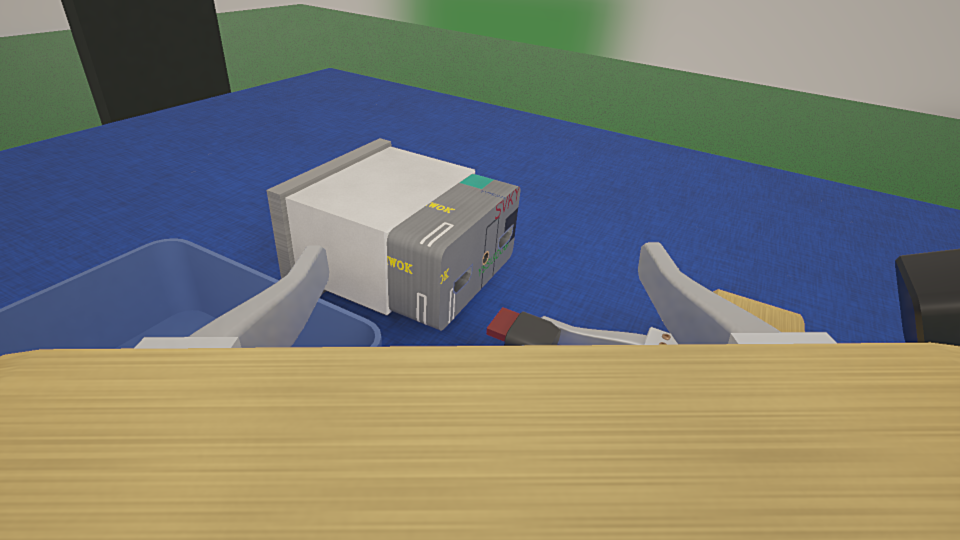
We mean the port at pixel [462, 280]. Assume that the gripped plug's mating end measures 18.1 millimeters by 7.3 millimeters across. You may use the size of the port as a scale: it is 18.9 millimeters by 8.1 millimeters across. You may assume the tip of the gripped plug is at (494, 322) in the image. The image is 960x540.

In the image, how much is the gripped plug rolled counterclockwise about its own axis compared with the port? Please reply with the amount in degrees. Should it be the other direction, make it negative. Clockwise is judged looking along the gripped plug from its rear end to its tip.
4
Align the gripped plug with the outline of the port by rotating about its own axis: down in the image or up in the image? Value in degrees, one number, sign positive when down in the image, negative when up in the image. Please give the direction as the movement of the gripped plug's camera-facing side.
-4
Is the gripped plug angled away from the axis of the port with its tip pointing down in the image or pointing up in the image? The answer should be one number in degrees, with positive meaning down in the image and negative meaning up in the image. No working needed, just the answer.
0
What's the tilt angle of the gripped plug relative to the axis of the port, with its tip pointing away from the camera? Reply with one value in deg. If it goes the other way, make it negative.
0
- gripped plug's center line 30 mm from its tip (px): (548, 343)
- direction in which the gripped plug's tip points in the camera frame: [-0.89, -0.31, 0.35]
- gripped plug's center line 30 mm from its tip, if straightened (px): (548, 343)
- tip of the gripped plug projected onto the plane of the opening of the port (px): (452, 306)
